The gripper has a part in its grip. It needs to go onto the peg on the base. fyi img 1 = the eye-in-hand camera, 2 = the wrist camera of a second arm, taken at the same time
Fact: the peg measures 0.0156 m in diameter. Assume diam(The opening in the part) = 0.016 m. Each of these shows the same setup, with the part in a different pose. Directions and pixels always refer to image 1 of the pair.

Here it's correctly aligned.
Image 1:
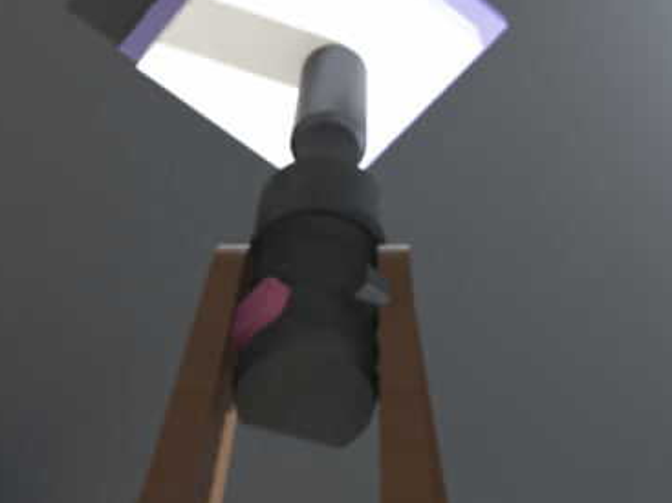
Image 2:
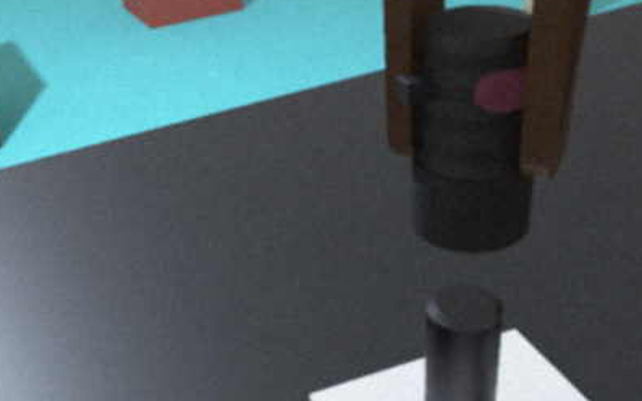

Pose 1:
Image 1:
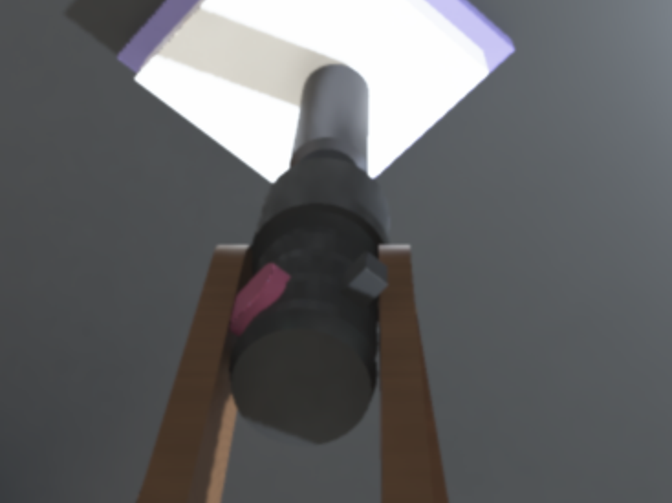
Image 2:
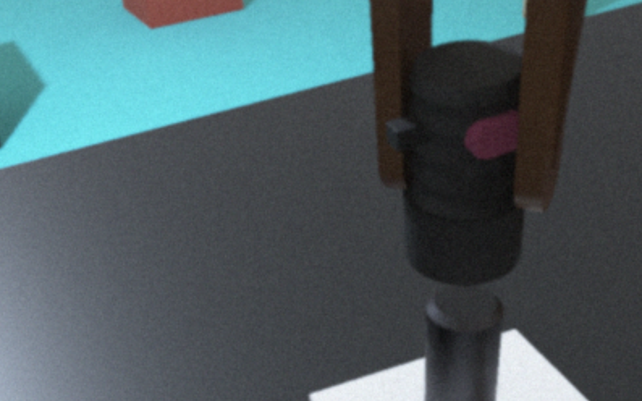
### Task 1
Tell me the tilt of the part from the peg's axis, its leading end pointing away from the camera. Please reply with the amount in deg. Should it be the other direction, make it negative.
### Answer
+6

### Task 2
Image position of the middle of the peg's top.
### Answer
(327, 176)

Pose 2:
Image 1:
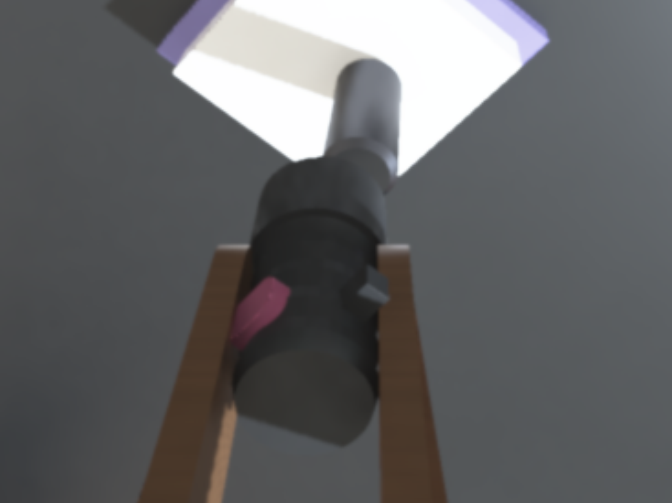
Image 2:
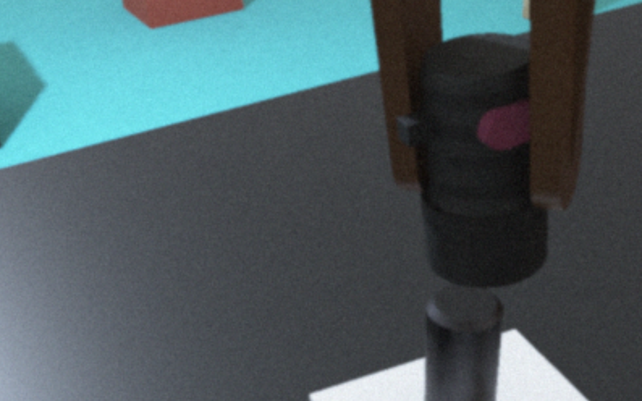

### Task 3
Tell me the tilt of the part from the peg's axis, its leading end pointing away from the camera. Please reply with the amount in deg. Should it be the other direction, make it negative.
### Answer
+4

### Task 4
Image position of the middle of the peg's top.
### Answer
(358, 174)
